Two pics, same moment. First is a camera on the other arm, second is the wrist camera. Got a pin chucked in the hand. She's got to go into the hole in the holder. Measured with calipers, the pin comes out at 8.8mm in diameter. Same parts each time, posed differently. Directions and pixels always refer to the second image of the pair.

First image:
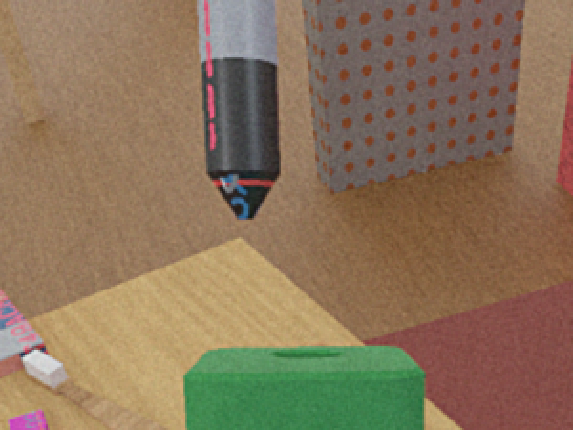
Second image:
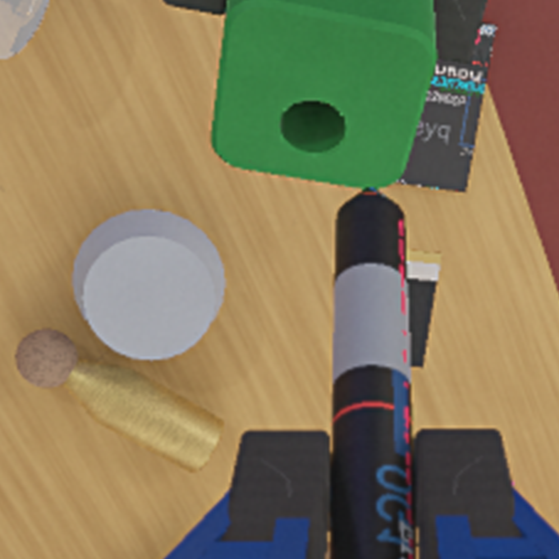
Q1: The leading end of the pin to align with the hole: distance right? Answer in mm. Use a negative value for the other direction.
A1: -7.8
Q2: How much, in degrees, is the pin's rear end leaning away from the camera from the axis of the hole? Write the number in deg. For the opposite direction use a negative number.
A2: 0
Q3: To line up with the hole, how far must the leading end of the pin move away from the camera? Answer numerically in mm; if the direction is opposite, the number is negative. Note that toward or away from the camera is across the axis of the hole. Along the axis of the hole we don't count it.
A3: +3.8
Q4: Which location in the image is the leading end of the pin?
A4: x=370, y=192
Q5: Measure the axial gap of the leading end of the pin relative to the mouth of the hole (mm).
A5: 16.8 mm

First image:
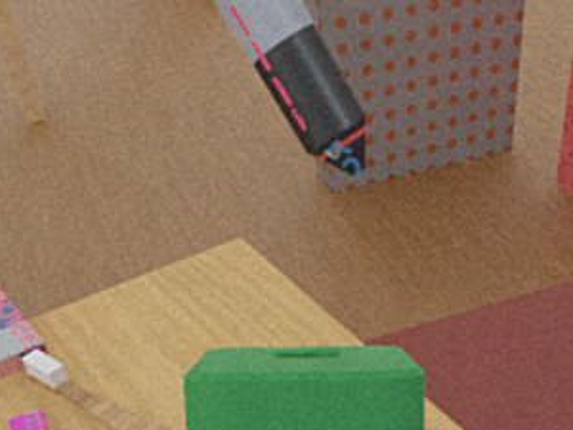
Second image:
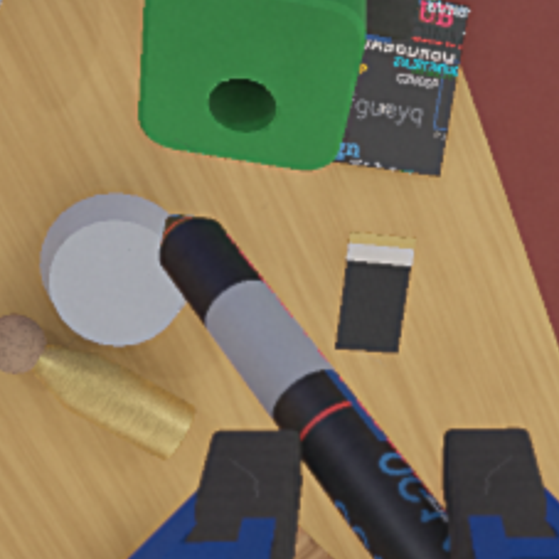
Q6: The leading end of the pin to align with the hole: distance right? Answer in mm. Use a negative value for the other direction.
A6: +7.0
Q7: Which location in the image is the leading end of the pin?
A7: x=172, y=220
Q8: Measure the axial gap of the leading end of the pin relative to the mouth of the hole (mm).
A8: 22.7 mm
